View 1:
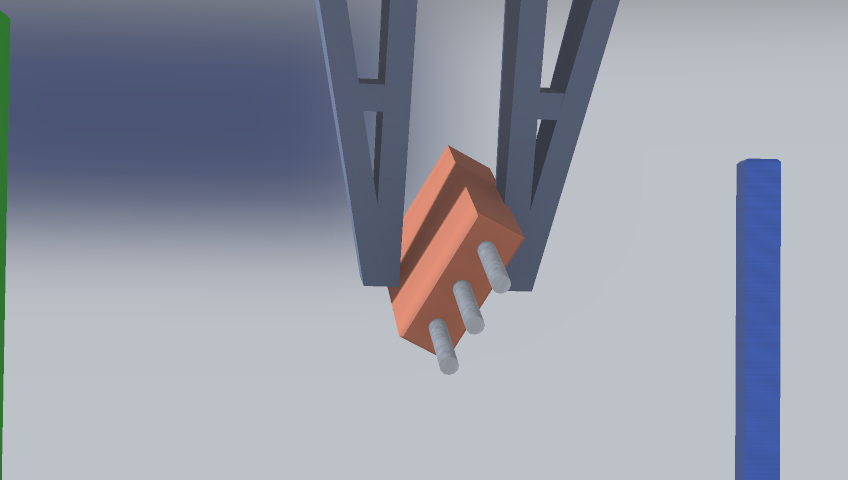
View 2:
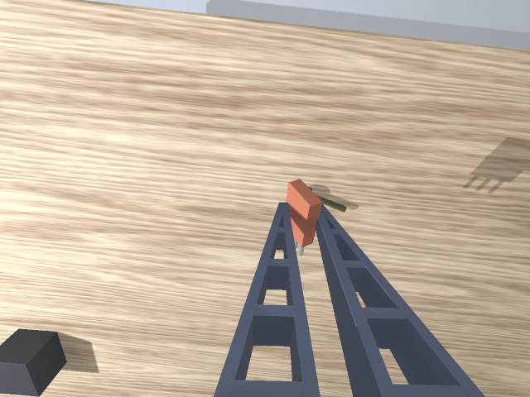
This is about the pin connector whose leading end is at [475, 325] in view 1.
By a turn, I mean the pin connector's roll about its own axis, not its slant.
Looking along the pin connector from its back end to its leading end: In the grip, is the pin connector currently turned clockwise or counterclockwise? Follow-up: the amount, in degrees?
counterclockwise, 27°
